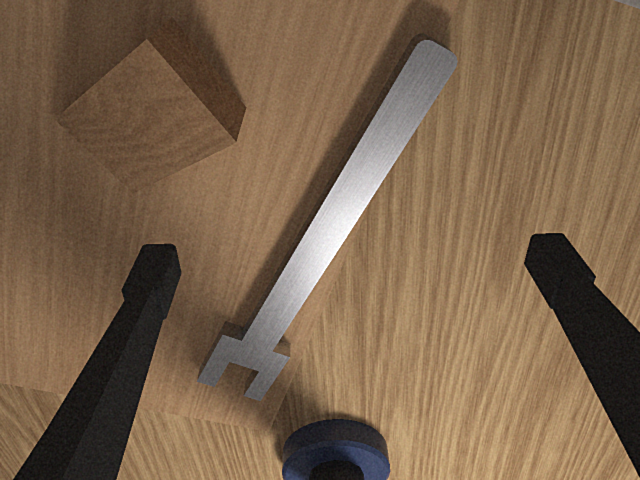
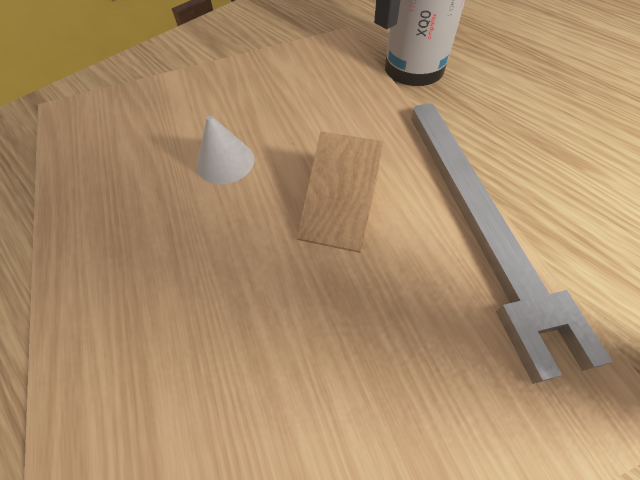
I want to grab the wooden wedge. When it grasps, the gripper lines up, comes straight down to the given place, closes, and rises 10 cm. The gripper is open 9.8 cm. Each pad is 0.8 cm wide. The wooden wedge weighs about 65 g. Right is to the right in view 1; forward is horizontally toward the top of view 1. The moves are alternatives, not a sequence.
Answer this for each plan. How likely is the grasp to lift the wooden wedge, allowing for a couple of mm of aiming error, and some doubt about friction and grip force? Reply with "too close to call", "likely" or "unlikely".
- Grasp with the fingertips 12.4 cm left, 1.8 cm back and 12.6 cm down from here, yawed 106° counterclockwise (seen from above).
unlikely
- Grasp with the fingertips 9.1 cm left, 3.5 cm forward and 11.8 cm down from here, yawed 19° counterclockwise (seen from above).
unlikely
